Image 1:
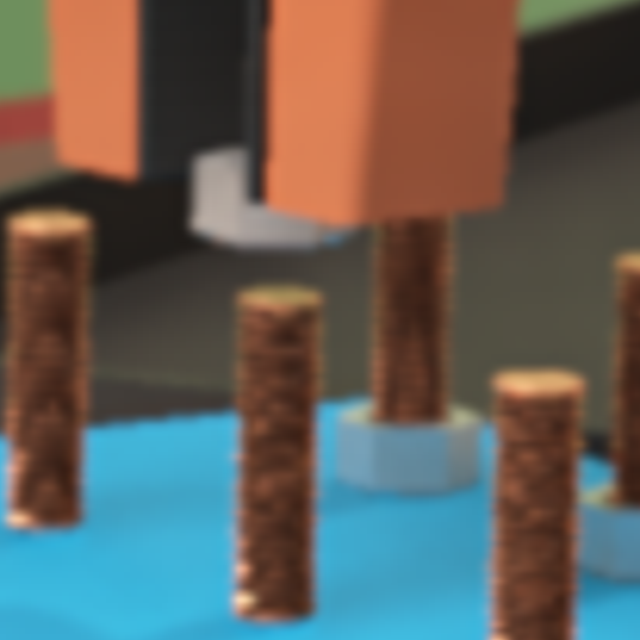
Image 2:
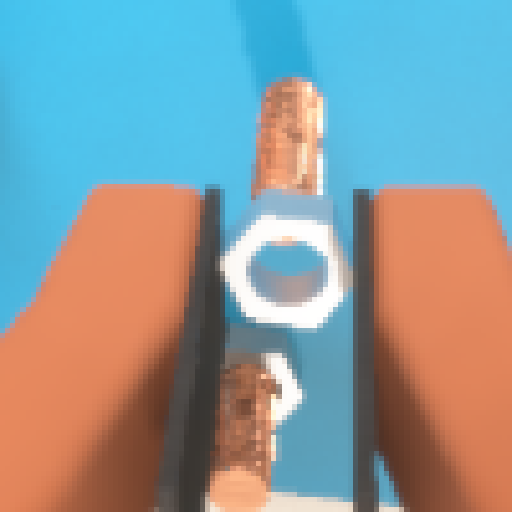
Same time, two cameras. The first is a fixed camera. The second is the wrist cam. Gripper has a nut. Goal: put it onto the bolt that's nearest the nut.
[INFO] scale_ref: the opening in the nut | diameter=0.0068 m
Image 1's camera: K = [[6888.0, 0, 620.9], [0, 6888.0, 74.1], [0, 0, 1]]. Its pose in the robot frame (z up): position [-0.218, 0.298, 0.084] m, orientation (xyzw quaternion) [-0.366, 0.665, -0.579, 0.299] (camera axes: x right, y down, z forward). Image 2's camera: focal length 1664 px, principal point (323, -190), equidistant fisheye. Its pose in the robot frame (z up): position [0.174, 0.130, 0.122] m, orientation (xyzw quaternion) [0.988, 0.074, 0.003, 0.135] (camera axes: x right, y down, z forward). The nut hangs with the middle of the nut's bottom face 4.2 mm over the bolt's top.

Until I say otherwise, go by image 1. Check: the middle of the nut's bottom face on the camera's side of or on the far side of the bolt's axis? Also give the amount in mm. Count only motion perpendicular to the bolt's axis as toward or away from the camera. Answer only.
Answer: Far side, 0.6 mm
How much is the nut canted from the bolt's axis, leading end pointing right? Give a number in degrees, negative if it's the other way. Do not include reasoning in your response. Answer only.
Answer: 0
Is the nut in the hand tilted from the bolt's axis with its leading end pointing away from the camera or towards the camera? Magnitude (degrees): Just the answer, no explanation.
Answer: 0°
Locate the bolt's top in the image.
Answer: (280, 296)
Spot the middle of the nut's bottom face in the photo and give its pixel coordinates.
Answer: (275, 233)
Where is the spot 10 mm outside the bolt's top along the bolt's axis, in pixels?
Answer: (283, 151)
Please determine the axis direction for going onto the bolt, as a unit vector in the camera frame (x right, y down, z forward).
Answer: [-0.03, 0.99, 0.15]
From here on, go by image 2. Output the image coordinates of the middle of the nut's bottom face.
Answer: (290, 241)
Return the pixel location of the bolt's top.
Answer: (283, 215)
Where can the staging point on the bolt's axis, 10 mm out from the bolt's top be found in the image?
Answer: (278, 276)
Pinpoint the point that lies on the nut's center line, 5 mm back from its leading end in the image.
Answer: (288, 272)
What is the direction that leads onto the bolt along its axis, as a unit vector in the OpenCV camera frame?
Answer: [0.01, -0.27, 0.96]
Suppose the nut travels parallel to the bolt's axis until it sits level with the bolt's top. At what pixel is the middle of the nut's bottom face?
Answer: (291, 216)
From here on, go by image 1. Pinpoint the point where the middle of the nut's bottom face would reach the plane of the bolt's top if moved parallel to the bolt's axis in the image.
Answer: (274, 294)
